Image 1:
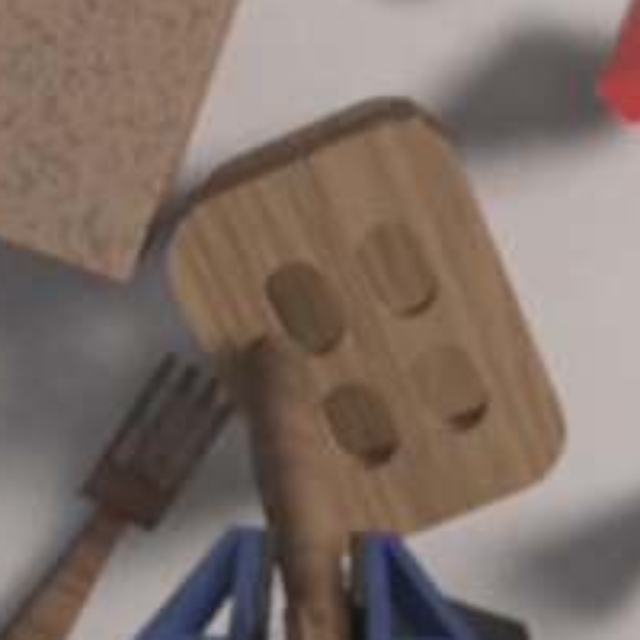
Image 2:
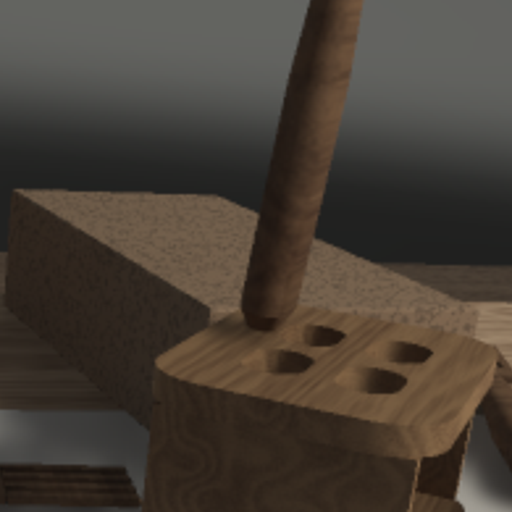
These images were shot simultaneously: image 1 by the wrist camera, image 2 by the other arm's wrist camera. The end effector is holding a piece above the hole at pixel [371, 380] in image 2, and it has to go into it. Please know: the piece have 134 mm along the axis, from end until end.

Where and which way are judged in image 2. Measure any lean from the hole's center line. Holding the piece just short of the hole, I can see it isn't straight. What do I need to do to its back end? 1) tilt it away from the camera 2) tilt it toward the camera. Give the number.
1
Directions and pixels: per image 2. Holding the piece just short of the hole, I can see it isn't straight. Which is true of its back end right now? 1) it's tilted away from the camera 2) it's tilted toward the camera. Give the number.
2
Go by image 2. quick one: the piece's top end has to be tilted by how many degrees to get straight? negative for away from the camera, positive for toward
-3°
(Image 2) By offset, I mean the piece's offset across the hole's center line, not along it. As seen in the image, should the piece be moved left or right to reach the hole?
Right
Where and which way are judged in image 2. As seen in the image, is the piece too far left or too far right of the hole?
Too far left
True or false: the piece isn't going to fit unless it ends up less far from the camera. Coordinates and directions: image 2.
True
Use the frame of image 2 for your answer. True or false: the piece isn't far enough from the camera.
False
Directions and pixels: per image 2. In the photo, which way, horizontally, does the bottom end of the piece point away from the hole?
Left
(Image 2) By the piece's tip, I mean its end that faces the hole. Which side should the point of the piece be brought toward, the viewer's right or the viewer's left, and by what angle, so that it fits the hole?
The viewer's right, 5°
